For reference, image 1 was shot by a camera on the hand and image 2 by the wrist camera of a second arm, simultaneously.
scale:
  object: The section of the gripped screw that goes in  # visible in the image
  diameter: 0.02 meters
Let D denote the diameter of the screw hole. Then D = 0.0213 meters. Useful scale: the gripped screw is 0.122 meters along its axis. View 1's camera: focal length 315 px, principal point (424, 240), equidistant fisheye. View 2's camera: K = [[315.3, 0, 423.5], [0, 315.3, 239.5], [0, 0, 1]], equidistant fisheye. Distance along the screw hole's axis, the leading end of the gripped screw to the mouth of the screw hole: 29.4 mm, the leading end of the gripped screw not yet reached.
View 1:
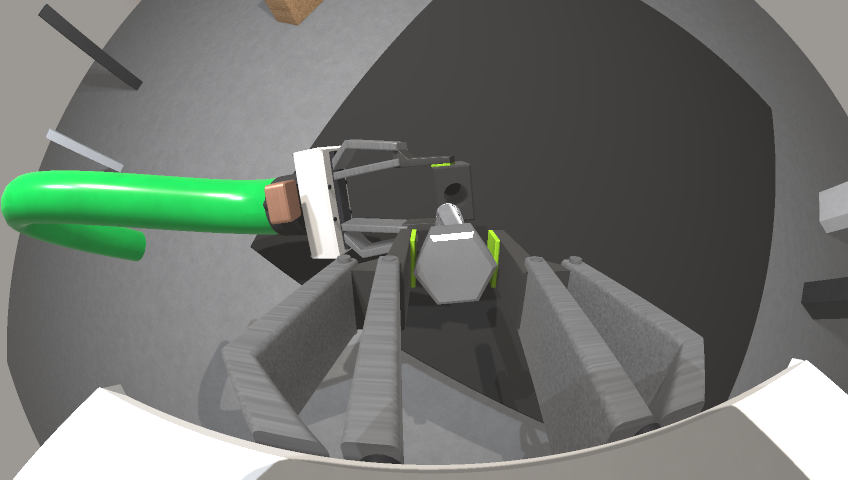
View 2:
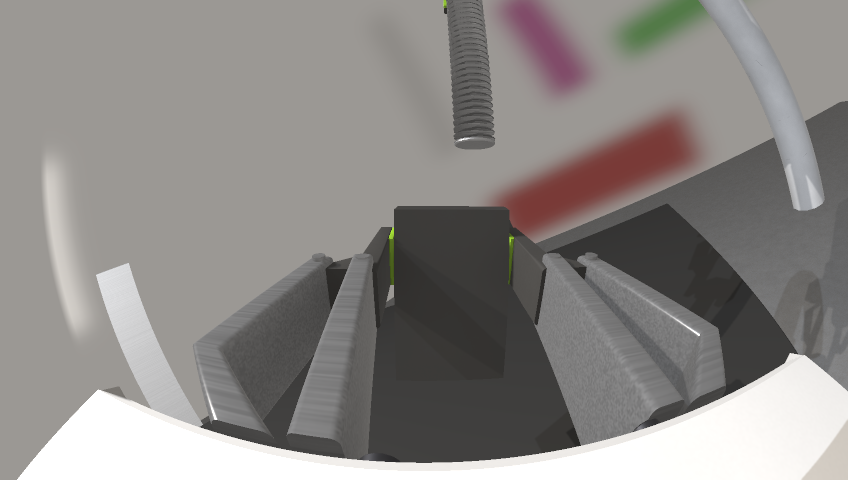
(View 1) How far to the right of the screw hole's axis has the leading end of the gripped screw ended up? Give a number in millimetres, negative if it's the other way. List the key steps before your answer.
Tip at (448, 215), screw hole at (456, 195)
Gap along the axis ≈ 29.4 mm
Pushed straight in, it lands at (446, 208)
Its miss has a component of 9.5 px to the left
Scale that way ≈ 1.14 px/mm
Offset = 9.5 / 1.14 = 8.3 mm
=> -8.3
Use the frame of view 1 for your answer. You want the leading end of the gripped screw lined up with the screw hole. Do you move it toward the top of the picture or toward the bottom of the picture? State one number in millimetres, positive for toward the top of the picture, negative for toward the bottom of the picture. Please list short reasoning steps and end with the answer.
Tip at (448, 215), screw hole at (456, 195)
Gap along the axis ≈ 29.4 mm
Pushed straight in, it lands at (446, 208)
Its miss has a component of 13.2 px toward the bottom of the picture
Scale that way ≈ 1.13 px/mm
Offset = 13.2 / 1.13 = 11.7 mm
=> 11.7
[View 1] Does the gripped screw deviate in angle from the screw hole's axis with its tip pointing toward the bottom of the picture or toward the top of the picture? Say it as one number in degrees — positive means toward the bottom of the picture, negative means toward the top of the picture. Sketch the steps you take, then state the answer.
Tip at (448, 215)
50 mm back along its center line: (450, 230)
If it were straight, that would be at (452, 231)
The difference has a component of 1.3 px toward the top of the picture
At about 1.53 px/mm, that's 1.3 / 1.53 = 0.8 mm
Its rear end leans asin(0.8 / 50) = 1° that way, so its tip points toward the bottom of the picture
=> 1
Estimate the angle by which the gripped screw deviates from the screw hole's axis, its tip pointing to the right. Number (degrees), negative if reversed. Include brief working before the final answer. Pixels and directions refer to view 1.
Tip at (448, 215)
50 mm back along its center line: (450, 230)
If it were straight, that would be at (452, 231)
The difference has a component of 2.4 px to the left
At about 1.58 px/mm, that's 2.4 / 1.58 = 1.5 mm
Its rear end leans asin(1.5 / 50) = 2° that way, so its tip points to the right
=> 2
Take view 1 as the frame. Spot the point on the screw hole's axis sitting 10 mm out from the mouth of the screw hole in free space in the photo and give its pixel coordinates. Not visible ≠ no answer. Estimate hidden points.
(457, 196)
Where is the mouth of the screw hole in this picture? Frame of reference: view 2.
(450, 209)
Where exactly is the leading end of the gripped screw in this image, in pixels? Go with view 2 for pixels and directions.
(474, 145)
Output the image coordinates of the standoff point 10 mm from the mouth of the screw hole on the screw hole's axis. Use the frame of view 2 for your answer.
(450, 188)
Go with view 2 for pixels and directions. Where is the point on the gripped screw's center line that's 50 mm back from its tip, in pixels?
(468, 53)
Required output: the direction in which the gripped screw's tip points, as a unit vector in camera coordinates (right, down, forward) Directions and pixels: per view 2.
[0.02, 1.00, 0.05]
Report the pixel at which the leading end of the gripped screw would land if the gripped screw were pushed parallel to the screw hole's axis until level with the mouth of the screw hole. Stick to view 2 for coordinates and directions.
(475, 207)
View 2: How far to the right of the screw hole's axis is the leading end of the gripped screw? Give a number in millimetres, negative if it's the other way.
11.8
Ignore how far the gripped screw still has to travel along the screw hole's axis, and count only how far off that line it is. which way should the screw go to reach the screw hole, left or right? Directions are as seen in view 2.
left
